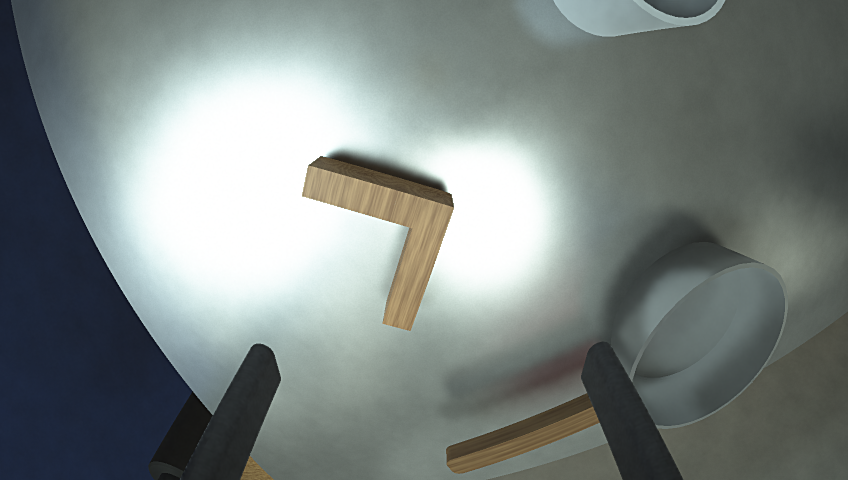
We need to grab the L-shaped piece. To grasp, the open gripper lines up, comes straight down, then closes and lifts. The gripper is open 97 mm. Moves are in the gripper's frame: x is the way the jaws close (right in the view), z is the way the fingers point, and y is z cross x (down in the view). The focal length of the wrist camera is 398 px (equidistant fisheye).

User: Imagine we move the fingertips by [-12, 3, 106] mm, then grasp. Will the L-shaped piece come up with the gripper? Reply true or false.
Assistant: false

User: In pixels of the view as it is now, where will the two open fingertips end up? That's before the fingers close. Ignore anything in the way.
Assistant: [322, 242] and [497, 240]

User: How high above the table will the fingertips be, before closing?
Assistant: 31 mm

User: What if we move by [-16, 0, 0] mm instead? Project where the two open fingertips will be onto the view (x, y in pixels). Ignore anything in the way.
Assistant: [234, 360] and [534, 366]

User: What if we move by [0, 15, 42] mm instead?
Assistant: [316, 328] and [545, 326]

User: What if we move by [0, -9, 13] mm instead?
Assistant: [284, 318] and [576, 316]

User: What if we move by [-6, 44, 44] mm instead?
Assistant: [314, 374] and [521, 374]
